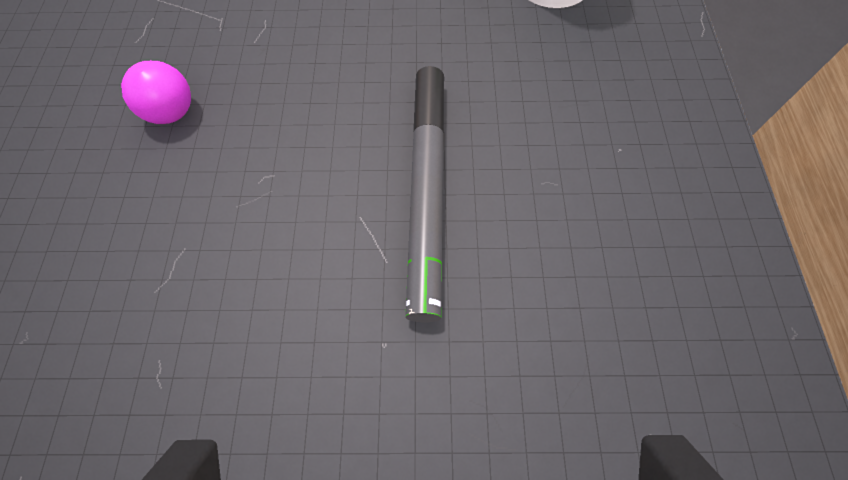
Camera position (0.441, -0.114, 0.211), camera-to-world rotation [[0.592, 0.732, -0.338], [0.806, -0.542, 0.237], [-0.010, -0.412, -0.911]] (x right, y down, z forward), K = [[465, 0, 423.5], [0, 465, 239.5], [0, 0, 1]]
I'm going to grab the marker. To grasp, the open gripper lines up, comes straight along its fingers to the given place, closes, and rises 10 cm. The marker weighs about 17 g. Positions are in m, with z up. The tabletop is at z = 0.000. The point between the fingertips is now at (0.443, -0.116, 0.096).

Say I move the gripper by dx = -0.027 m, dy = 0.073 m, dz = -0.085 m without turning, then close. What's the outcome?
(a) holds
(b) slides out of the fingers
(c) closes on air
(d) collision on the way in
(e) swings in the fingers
d
